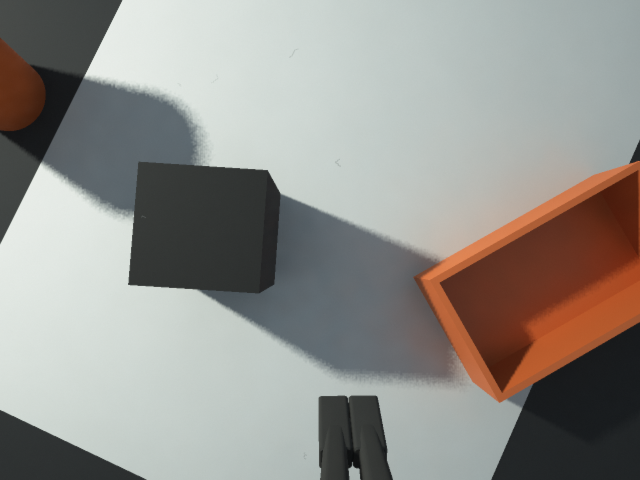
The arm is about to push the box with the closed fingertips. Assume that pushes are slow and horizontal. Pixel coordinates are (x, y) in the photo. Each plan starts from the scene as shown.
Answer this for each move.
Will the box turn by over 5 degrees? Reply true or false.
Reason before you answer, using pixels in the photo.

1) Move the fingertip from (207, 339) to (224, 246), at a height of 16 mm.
Center of mass: (216, 232)
Looking along the push, its line passes 1 mm right of the center of mass.
That leaves almost no lever to turn it.
Answer: false

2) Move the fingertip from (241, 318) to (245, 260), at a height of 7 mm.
Center of mass: (216, 232)
Looking along the push, its line passes 13 mm right of the center of mass.
Pushing on the right turns it counterclockwise.
Answer: true

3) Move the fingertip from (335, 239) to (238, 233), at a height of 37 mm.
Center of mass: (216, 232)
The line of the push goes through the center of mass.
That leaves almost no lever to turn it.
Answer: false

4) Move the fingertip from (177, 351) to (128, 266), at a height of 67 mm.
Center of mass: (216, 232)
Looking along the push, its line passes 42 mm left of the center of mass.
Pushing on the left turns it clockwise.
Answer: true

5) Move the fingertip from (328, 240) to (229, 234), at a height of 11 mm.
Center of mass: (216, 232)
The line of the push goes through the center of mass.
That leaves almost no lever to turn it.
Answer: false

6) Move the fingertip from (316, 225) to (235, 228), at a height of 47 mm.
Center of mass: (216, 232)
Looking along the push, its line passes 1 mm right of the center of mass.
That leaves almost no lever to turn it.
Answer: false
